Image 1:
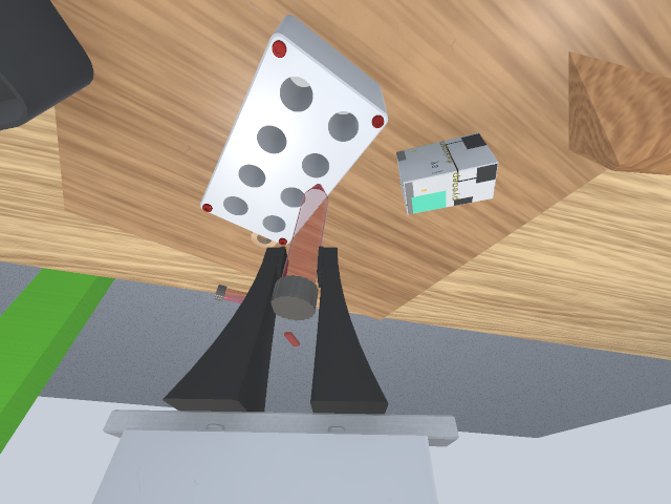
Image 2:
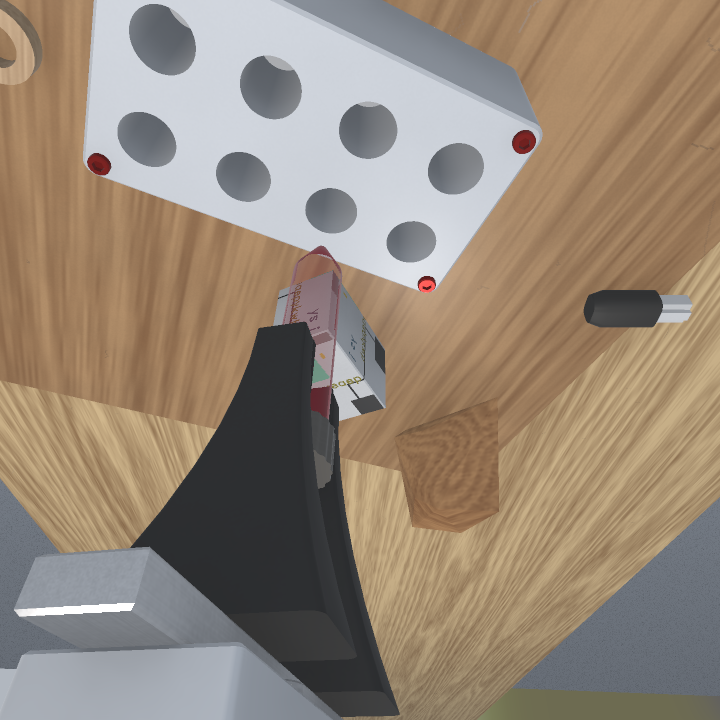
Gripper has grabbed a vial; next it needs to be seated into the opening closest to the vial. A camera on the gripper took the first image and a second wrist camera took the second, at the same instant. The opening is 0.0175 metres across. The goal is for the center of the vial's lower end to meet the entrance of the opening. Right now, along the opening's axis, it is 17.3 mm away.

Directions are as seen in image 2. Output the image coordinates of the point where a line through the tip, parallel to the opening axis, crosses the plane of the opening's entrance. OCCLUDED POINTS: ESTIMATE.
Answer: (324, 219)
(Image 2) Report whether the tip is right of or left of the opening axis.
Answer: Left
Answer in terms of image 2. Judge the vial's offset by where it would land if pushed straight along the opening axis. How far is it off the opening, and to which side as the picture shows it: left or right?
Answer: 2 mm to the left
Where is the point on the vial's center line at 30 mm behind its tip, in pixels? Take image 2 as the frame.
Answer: (312, 309)
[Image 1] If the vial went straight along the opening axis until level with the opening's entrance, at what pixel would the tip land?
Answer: (320, 170)
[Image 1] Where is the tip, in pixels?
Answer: (318, 186)
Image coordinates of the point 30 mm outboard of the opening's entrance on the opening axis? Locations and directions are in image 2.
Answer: (325, 267)
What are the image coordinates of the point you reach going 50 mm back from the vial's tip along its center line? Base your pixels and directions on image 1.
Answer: (305, 246)
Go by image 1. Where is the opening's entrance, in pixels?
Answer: (315, 166)
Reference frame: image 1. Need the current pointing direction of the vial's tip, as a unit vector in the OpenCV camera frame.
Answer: [0.09, -0.73, 0.67]
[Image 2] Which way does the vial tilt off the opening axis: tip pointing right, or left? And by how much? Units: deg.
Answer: Right, 1 degree
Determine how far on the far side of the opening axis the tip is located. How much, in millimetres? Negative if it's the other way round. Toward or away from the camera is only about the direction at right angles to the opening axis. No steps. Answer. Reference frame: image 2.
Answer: +4
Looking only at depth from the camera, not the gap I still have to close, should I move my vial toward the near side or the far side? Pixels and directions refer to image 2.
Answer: Toward the near side.
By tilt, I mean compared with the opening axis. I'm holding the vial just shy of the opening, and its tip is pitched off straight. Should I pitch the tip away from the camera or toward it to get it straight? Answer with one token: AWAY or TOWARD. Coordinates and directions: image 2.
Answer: TOWARD
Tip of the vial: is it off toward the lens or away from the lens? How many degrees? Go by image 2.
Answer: Away from the lens, 4°
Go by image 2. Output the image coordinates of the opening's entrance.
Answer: (331, 211)
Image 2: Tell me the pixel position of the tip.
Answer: (321, 250)
